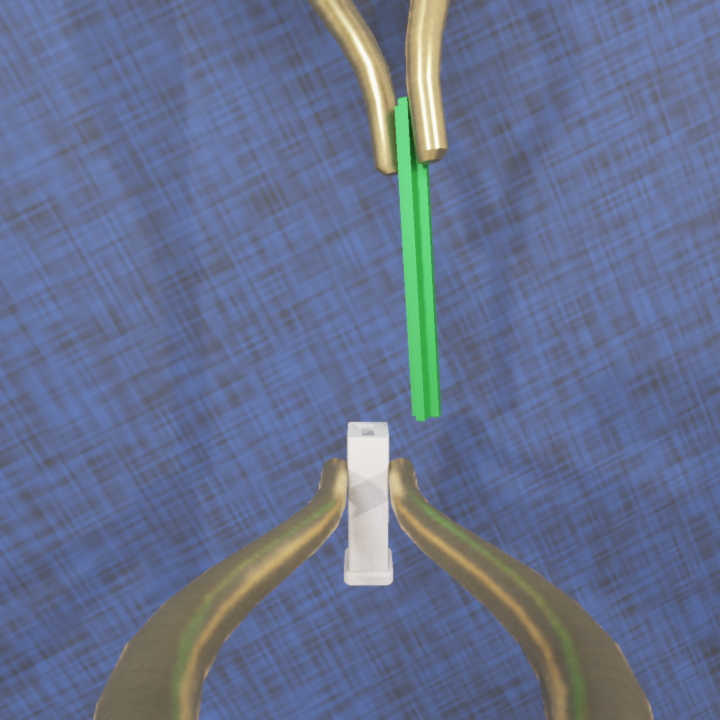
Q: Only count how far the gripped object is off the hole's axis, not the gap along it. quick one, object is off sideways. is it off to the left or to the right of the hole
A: to the right

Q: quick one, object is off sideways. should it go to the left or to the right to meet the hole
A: to the left

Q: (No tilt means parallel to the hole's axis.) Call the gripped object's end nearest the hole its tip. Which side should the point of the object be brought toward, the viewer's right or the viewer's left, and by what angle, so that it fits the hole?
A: The viewer's left, 4°

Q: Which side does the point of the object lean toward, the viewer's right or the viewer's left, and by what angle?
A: The viewer's right, 4°

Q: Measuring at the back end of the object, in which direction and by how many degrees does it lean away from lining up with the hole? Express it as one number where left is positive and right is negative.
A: +4°

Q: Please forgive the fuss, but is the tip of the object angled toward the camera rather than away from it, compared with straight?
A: Yes

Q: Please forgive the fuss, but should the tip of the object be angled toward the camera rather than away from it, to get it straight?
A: No

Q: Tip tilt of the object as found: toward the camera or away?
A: As found, the tip is tilted 7° toward the camera.
